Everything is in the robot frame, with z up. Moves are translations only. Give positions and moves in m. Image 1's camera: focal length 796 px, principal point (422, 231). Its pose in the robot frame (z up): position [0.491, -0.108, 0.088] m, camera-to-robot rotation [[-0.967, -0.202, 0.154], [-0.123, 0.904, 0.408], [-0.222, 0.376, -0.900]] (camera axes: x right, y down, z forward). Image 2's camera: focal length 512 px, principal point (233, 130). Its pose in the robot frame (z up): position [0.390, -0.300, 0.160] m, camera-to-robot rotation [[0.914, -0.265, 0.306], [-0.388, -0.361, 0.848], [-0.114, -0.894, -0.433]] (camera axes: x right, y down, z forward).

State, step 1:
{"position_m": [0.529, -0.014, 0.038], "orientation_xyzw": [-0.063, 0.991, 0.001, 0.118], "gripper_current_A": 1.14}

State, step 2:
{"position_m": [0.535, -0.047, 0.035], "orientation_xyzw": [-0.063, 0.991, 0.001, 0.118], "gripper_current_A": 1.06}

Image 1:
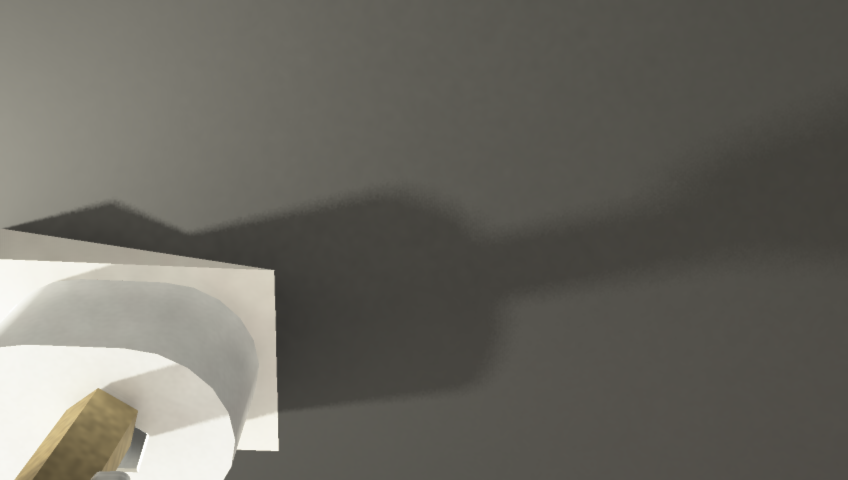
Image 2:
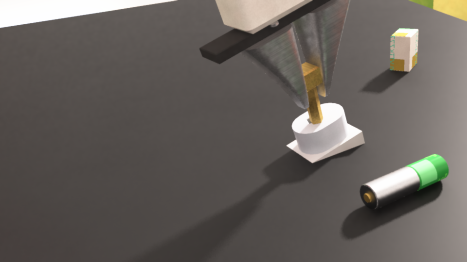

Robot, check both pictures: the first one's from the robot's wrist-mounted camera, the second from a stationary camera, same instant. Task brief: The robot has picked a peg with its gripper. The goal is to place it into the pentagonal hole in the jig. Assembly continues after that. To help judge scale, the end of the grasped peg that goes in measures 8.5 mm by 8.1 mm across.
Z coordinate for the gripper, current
0.035 m

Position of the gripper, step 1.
[0.529, -0.014, 0.038]

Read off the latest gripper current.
1.06 A

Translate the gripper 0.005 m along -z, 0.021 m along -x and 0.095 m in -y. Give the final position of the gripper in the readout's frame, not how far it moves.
[0.514, -0.142, 0.030]

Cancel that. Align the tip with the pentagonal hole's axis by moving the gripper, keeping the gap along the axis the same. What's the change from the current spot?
[0.000, 0.004, 0.000]
